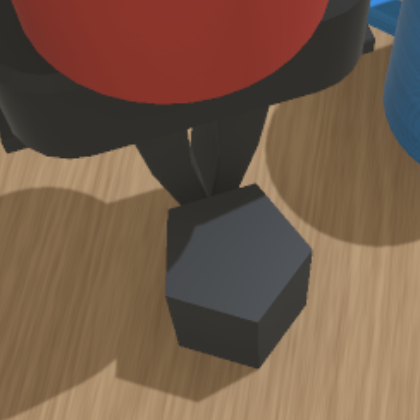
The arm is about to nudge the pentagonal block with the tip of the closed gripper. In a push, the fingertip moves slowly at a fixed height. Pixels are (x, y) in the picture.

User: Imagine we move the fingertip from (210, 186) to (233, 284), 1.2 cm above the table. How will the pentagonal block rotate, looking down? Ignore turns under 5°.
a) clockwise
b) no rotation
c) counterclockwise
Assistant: b
